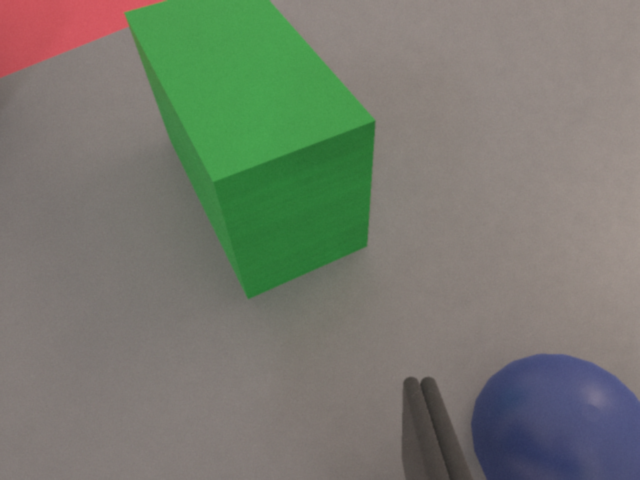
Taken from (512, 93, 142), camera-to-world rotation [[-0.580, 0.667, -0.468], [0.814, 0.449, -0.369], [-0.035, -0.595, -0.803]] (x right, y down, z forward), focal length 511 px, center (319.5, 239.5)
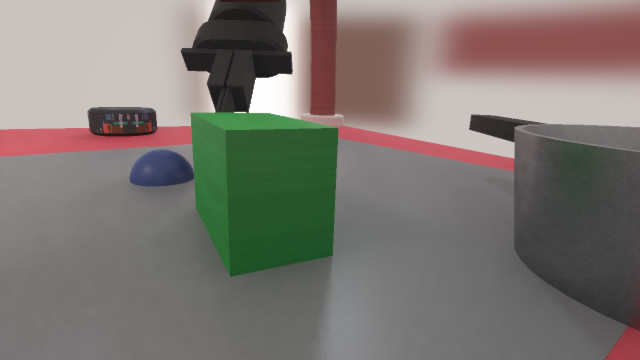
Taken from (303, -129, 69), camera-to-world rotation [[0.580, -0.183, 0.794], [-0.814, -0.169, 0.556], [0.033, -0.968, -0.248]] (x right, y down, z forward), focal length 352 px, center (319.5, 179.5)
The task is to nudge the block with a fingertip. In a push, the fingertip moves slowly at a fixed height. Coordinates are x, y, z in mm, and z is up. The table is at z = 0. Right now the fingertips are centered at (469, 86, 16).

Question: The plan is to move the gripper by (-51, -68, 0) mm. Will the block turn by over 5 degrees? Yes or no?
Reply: Yes

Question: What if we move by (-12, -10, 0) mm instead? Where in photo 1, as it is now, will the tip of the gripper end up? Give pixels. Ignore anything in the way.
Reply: (407, 360)

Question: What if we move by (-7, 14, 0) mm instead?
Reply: (484, 429)

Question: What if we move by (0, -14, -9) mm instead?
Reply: (369, 400)
